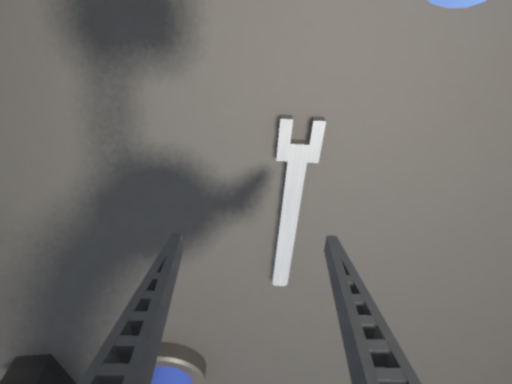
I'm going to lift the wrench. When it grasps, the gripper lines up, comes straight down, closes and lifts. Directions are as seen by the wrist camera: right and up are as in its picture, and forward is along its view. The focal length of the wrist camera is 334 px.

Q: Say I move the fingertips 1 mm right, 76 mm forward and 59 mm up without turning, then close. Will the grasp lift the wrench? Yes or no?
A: No

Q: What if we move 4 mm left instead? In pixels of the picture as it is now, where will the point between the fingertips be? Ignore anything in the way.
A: (244, 241)

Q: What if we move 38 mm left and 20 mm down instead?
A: (171, 285)

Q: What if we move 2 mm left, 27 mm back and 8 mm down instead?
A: (247, 273)
